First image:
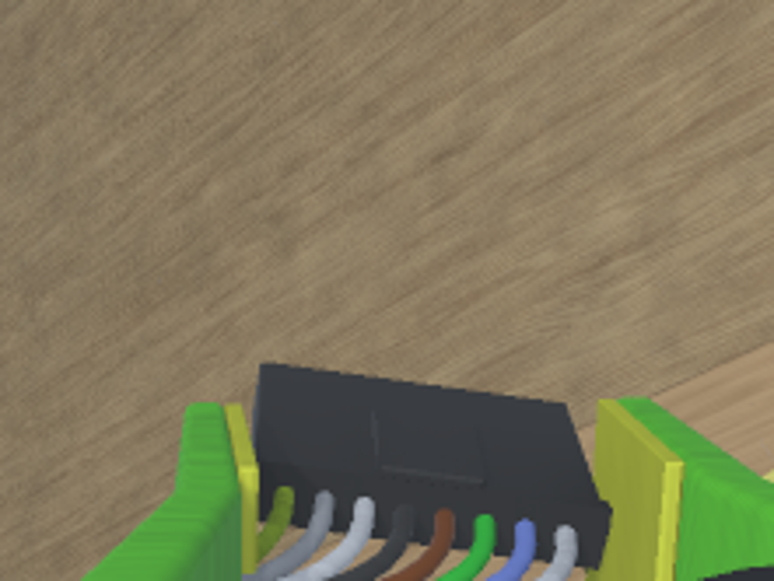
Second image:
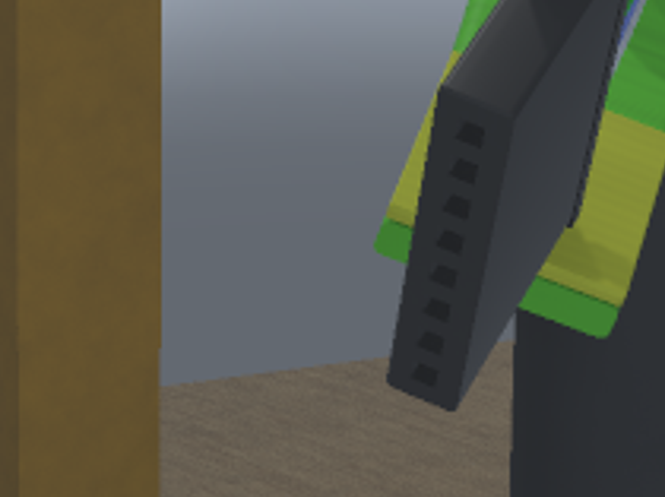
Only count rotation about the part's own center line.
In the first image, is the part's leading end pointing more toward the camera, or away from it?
away
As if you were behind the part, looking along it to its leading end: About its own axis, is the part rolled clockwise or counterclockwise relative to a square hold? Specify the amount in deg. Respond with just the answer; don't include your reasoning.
clockwise, 7 degrees
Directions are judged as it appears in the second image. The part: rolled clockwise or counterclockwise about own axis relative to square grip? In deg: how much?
counterclockwise, 7 degrees
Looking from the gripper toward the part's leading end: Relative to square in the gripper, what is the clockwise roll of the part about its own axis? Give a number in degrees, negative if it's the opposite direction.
+7
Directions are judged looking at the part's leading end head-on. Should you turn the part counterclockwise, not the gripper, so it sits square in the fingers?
no
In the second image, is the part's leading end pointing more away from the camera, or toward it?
toward
